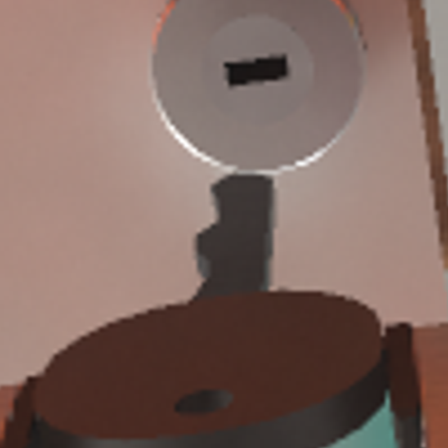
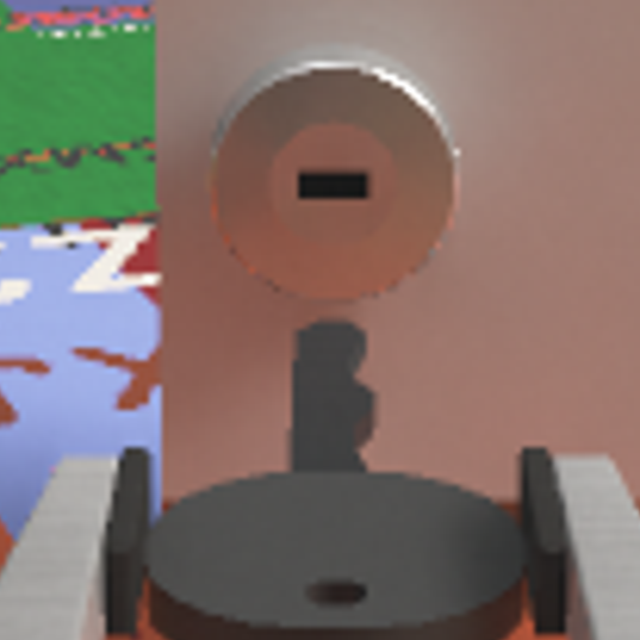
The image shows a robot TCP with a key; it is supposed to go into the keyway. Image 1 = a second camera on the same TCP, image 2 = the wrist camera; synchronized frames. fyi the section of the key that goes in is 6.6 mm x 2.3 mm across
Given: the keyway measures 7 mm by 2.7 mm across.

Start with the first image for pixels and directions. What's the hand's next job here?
It's lined up and straight, so guide it straight in.
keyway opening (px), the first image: (257, 70)
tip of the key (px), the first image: (240, 184)
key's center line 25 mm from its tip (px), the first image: (227, 278)
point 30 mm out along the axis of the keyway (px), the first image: (246, 147)
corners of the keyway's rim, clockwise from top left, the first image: (224, 63), (286, 54), (290, 77), (228, 86)
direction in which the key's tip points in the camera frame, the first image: [-0.02, -0.39, 0.92]
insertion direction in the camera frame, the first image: [-0.01, -0.39, 0.92]
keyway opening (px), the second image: (333, 184)
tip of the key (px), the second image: (335, 332)
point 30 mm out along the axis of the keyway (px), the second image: (334, 283)
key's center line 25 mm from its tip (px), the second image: (335, 448)
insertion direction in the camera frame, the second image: [0.00, -0.24, 0.97]
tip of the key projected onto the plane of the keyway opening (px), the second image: (334, 185)
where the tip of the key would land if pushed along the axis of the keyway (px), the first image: (256, 70)
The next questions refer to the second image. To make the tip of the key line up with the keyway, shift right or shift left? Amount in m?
left, 0.0001 m
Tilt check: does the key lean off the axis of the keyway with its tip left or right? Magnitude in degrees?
0°
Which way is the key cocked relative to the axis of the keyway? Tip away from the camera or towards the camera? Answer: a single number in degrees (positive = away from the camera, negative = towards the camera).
0
